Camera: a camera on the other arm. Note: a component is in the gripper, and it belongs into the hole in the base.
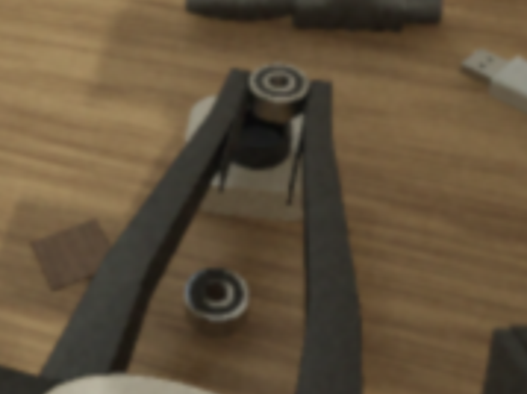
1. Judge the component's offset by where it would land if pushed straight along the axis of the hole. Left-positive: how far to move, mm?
6 mm
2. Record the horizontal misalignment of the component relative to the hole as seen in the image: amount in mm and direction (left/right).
6 mm right
